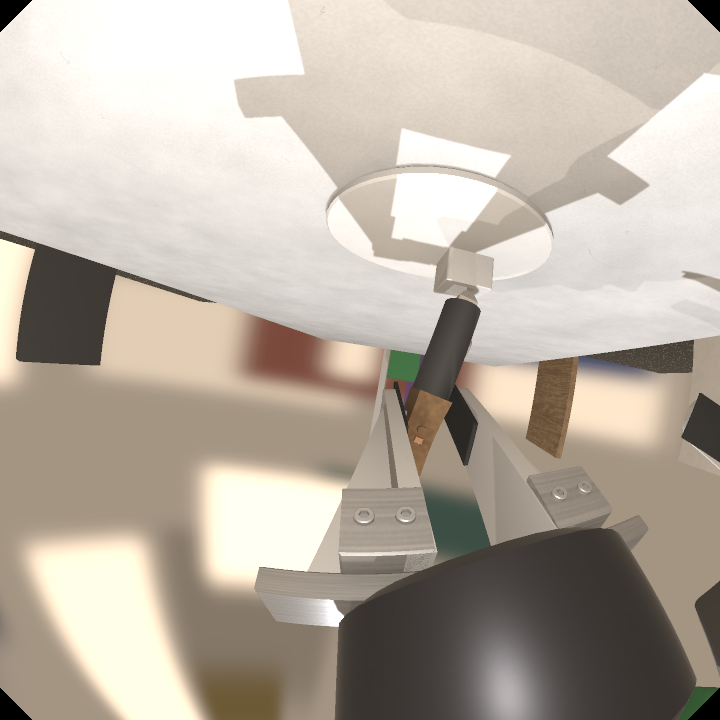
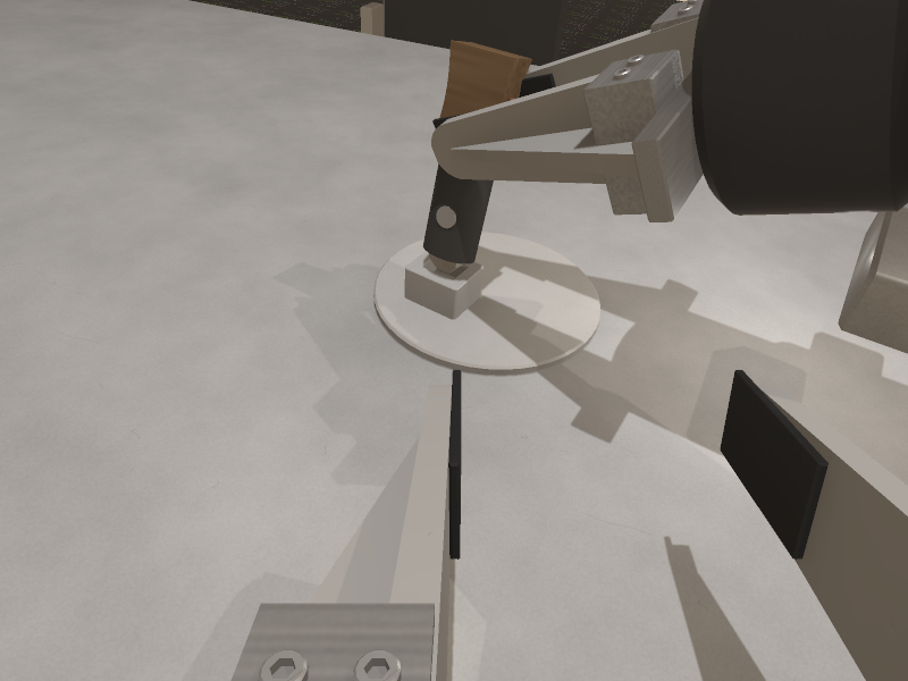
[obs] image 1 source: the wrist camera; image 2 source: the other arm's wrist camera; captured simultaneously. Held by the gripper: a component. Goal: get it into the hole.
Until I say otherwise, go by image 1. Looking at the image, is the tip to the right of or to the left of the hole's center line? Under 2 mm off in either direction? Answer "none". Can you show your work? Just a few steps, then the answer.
Tip at (467, 292), hole at (460, 291)
Gap along the axis ≈ 0.6 mm
Pushed straight in, it lands at (467, 291)
Its miss has a component of 6.7 px right
Scale that way ≈ 2.27 px/mm
Offset = 6.7 / 2.27 = 3.0 mm
=> Right
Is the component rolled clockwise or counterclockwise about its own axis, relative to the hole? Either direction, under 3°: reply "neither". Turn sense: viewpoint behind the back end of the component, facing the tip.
neither
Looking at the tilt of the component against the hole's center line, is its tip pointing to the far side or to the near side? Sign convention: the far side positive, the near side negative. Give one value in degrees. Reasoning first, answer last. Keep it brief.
If it were straight, the component would be seen about 74° from end-on
It's seen about 69° from end-on
Its back end leans 74 - 69 = 5° to the near side, so its tip points to the far side
=> 5
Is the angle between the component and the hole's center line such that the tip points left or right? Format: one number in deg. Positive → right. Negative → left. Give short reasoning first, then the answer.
Tip at (467, 292)
50 mm back along its center line: (426, 401)
If it were straight, that would be at (450, 408)
The difference has a component of 24.6 px left
At about 2.37 px/mm, that's 24.6 / 2.37 = 10.4 mm
Its back end leans asin(10.4 / 50) = 12° that way, so its tip points right
=> 12
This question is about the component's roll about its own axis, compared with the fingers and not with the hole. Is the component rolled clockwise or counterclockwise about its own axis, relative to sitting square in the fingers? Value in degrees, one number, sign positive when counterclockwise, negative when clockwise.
1
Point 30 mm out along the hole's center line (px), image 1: (452, 359)
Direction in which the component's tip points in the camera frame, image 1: [0.38, -0.92, 0.03]
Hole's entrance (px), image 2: (444, 266)
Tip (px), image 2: (445, 269)
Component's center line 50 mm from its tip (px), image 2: (473, 136)
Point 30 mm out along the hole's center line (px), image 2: (449, 195)
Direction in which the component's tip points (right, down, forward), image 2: [-0.21, 0.86, 0.47]
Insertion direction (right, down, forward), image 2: [-0.08, 0.77, 0.63]
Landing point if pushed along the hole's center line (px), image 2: (445, 271)
